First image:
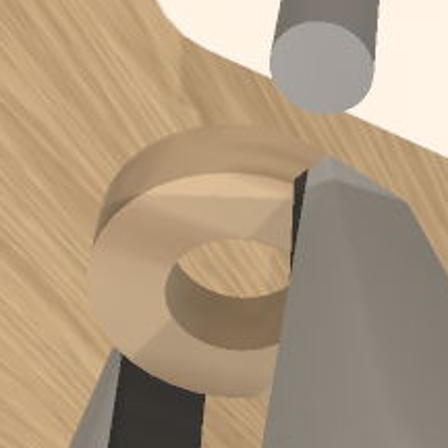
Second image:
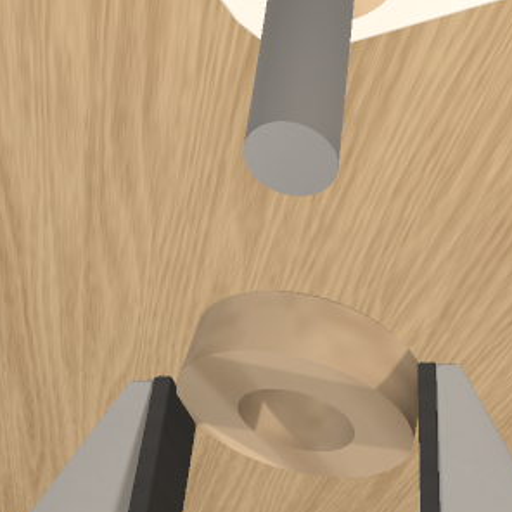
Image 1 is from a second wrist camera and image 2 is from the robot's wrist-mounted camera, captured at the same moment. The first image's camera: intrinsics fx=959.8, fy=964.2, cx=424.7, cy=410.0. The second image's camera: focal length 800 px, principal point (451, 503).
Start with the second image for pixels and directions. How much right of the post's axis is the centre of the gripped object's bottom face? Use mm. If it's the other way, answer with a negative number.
4.2
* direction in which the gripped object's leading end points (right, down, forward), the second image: [0.15, -0.90, 0.41]
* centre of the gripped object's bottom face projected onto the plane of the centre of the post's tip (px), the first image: (273, 74)
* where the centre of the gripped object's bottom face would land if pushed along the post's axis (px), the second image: (330, 182)
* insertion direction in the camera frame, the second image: [0.01, -0.91, 0.41]
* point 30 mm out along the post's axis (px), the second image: (259, 415)
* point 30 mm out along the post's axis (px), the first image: (290, 308)
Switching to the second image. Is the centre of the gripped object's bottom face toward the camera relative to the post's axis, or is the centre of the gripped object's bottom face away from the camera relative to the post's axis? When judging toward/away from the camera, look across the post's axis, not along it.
away
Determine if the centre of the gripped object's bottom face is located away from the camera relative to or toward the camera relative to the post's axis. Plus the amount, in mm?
away, 1.9 mm
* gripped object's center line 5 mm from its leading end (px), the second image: (299, 410)
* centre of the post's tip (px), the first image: (321, 69)
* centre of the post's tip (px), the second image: (291, 160)
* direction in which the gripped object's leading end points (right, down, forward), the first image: [-0.10, -0.73, 0.67]
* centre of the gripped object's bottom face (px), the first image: (241, 245)
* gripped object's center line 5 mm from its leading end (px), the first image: (239, 286)
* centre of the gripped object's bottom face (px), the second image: (312, 364)
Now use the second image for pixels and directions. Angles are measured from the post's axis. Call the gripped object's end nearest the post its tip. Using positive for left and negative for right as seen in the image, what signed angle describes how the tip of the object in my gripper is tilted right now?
-8°
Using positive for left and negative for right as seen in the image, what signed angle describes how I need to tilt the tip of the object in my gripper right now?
8°
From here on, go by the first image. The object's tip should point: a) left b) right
b
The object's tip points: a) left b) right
a
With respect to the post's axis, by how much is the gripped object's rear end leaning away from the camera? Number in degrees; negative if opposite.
-7
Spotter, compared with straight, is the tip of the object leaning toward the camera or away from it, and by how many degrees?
Away from the camera, 7°
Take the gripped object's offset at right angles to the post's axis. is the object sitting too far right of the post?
no
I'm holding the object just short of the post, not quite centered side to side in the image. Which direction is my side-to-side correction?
Rightward.
